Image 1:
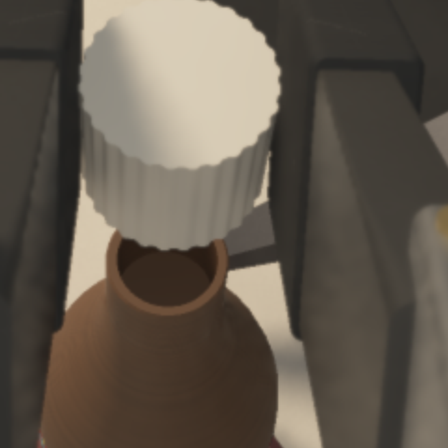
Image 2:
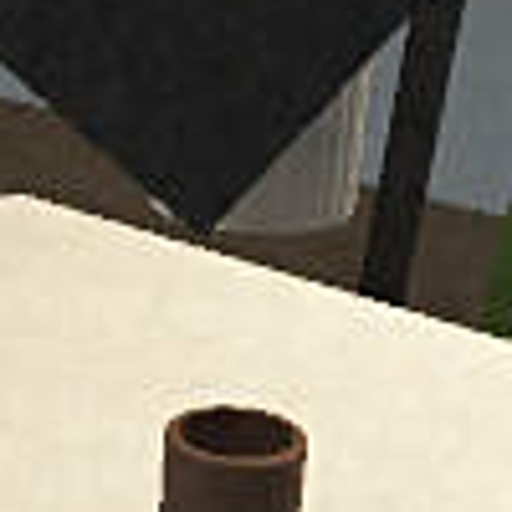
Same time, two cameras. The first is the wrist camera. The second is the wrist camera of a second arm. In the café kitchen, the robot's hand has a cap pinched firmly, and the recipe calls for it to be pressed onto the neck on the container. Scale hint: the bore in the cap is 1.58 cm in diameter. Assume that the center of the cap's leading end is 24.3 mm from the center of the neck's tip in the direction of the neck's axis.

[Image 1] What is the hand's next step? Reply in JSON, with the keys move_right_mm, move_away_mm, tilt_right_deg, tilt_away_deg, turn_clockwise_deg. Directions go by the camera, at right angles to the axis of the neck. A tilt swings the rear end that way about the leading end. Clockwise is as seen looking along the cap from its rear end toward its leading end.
{"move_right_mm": 0.1, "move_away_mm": 0.3, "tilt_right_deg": 0, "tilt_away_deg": 0, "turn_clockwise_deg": 0}
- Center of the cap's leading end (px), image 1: (172, 166)
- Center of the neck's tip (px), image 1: (167, 259)
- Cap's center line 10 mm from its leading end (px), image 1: (176, 120)
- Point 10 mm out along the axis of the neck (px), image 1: (170, 223)
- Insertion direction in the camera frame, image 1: [-0.03, 0.53, 0.84]
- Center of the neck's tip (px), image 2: (235, 433)
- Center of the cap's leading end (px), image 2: (251, 204)
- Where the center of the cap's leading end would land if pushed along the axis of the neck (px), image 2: (233, 432)
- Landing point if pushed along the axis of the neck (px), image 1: (166, 261)
